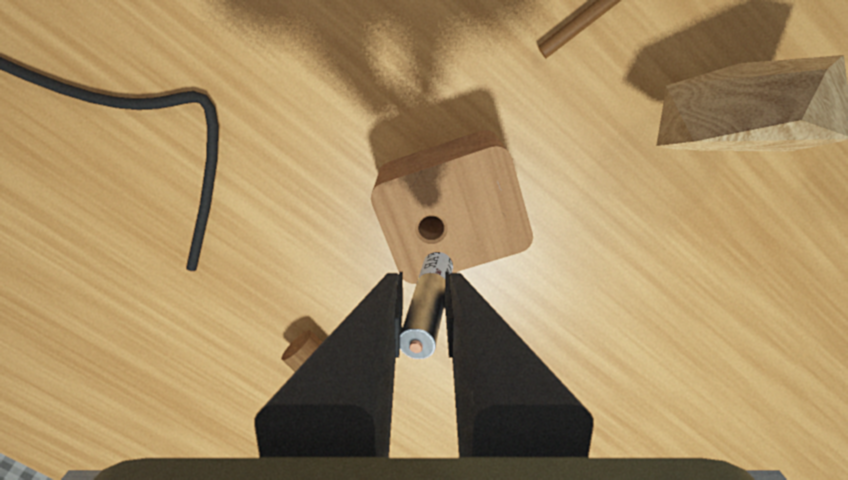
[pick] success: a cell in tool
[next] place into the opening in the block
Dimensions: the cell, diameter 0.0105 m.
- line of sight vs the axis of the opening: 20.8 degrees
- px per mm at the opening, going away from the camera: 2.3
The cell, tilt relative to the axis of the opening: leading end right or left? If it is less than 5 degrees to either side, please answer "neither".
right
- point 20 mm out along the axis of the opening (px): (432, 248)
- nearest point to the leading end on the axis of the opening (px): (432, 261)
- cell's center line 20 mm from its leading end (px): (429, 296)
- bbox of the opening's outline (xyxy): [418, 216, 444, 241]
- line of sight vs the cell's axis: 31.2 degrees
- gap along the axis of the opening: 32.2 mm
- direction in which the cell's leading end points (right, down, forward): [0.16, -0.46, 0.87]
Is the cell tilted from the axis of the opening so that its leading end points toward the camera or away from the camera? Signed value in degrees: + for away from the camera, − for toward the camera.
-5.0
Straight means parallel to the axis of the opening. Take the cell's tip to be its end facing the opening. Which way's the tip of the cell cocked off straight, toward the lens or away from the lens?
Toward
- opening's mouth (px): (431, 229)
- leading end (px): (438, 264)
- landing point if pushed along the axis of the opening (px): (436, 231)
